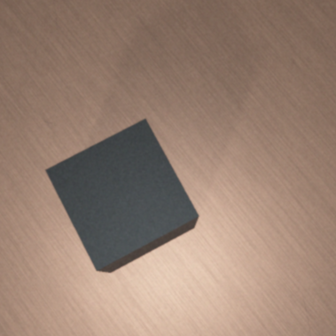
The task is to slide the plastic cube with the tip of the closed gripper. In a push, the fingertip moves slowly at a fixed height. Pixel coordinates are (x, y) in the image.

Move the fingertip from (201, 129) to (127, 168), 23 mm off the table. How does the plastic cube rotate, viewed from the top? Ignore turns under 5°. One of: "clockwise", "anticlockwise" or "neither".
anticlockwise
